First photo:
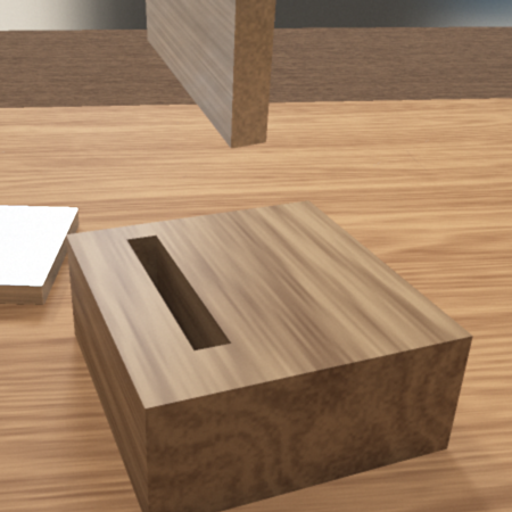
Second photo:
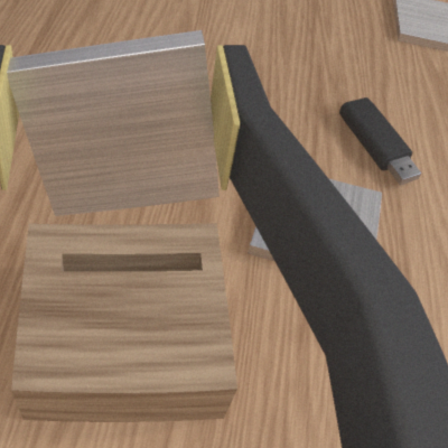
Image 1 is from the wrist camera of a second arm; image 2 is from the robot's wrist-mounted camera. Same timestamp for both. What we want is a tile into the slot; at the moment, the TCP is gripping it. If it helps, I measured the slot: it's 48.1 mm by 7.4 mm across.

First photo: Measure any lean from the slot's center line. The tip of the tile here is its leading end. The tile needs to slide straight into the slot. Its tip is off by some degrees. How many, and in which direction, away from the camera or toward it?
11 degrees, away from the camera.

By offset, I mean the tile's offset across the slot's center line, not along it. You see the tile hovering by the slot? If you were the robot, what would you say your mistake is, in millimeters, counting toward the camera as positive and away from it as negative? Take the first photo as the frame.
-2.1 mm

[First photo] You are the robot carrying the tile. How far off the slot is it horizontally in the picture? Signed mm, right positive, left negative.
+5.4 mm

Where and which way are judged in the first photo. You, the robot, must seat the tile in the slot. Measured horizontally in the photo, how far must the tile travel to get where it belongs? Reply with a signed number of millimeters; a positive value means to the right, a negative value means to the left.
-5.4 mm
